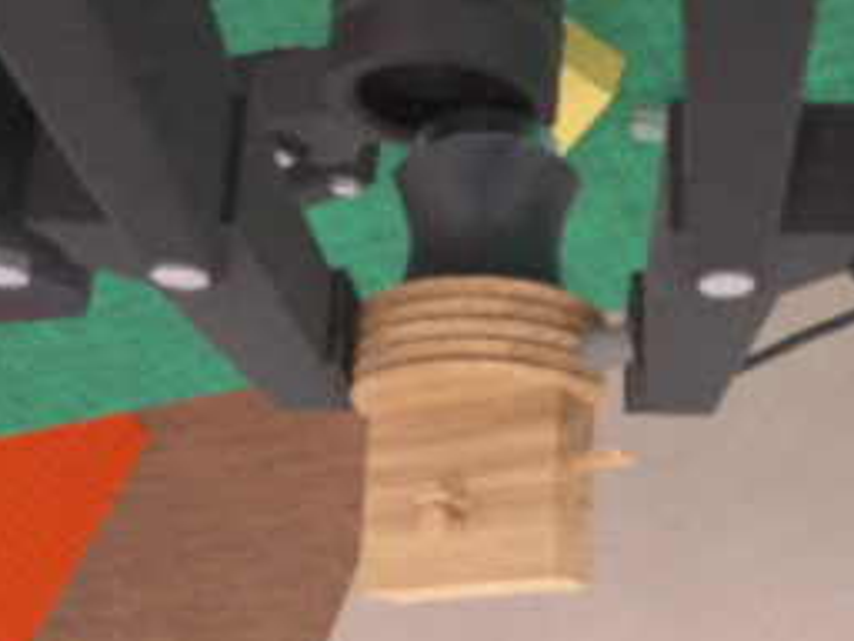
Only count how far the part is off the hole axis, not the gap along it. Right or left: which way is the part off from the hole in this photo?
It's off to the right.

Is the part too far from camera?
Yes

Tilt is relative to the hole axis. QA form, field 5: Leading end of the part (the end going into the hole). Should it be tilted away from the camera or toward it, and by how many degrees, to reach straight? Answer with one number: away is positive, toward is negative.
-5°
